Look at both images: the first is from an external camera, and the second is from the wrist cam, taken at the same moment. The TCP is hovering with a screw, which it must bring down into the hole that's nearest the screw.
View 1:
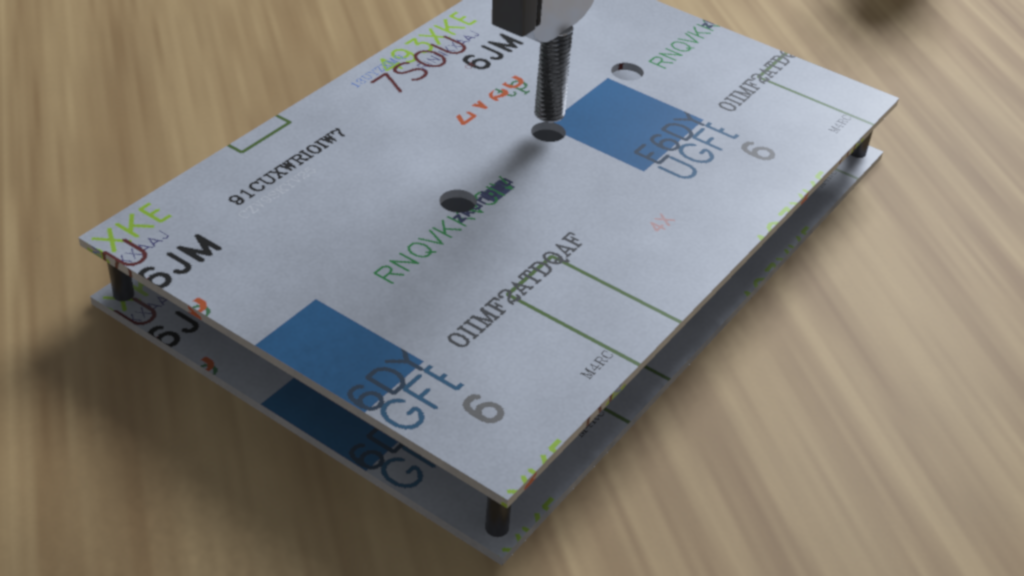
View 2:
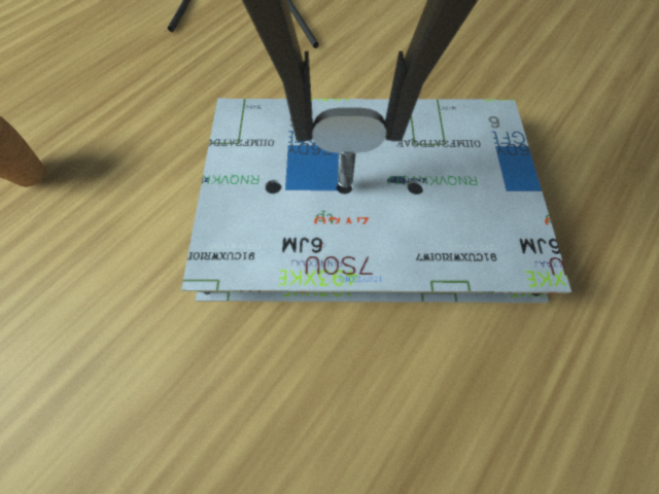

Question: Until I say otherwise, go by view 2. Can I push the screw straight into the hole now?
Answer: Yes. It's lined up and straight, so slide it straight in.
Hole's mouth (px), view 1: (548, 131)
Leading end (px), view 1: (549, 114)
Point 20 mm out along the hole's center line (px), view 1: (554, 65)
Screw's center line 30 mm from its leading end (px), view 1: (558, 11)
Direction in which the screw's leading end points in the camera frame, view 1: [-0.06, 0.75, 0.66]
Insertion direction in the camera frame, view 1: [-0.06, 0.75, 0.66]
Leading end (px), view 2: (345, 181)
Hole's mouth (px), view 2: (344, 187)
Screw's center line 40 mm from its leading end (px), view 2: (349, 124)
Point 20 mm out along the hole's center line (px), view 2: (346, 163)
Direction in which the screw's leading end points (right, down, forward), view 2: [0.00, 0.41, 0.91]
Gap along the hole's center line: 5.5 mm
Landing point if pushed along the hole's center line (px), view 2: (345, 187)
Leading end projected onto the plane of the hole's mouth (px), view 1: (547, 132)
